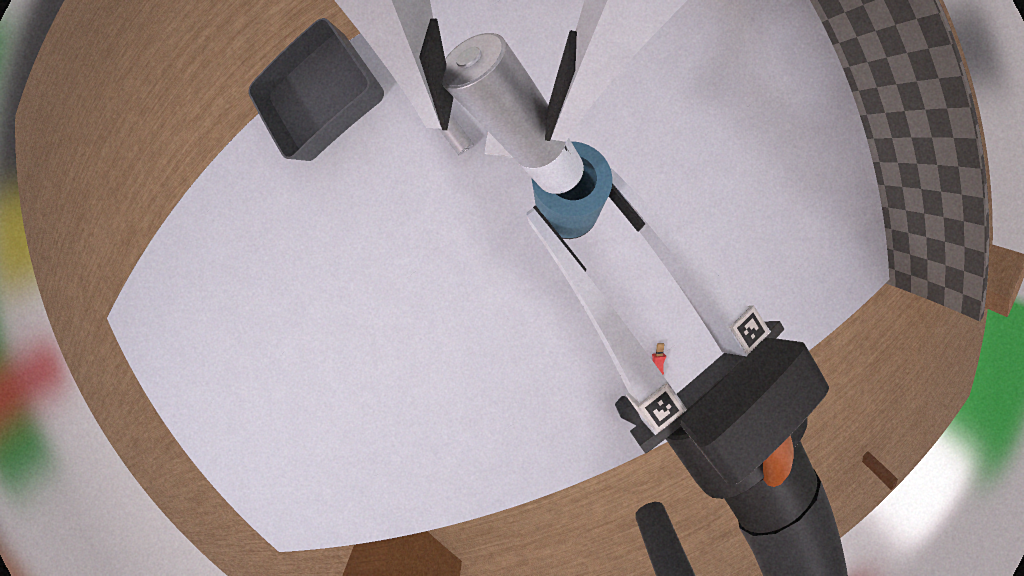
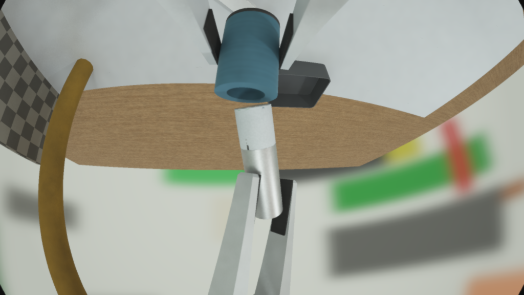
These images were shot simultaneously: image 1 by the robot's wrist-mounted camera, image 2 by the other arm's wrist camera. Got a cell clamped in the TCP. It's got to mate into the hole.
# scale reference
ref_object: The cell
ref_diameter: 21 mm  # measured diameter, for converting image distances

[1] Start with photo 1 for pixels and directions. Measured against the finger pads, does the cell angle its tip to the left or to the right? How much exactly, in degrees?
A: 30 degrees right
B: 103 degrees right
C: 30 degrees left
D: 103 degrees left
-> A

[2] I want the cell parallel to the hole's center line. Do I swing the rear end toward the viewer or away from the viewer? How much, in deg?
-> toward, 4 degrees

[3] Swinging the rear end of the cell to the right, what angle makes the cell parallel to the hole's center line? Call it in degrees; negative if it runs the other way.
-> 21

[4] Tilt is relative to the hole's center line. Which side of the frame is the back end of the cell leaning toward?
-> Left

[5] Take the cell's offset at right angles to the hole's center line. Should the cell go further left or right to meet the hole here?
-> right

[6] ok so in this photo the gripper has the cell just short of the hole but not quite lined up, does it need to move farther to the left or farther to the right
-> farther to the right
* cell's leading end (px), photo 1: [559, 171]
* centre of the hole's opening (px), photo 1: [572, 177]
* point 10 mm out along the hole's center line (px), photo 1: [573, 168]
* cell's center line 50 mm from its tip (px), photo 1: [504, 99]
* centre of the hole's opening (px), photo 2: [245, 94]
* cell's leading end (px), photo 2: [252, 105]
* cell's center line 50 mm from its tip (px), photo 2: [263, 185]
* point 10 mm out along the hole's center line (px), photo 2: [244, 111]
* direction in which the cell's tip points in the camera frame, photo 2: [-0.13, -0.95, -0.27]
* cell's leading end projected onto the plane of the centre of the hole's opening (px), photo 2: [253, 96]
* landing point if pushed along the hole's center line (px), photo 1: [559, 176]

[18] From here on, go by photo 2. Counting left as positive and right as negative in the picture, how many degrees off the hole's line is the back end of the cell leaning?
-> -12°
